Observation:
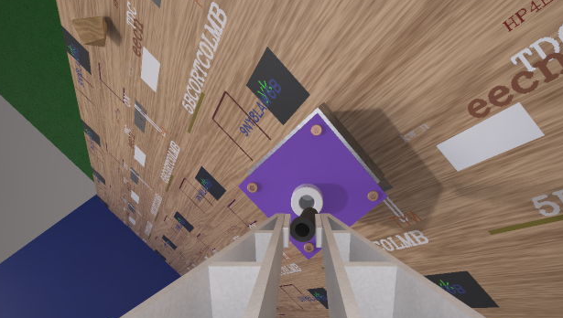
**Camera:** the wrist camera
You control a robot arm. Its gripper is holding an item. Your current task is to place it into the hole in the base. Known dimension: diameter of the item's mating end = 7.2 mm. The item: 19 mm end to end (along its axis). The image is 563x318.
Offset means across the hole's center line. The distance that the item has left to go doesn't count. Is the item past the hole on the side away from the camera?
No
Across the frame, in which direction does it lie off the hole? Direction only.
right
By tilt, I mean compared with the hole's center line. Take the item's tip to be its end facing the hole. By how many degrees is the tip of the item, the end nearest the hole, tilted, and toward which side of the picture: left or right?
8° to the right
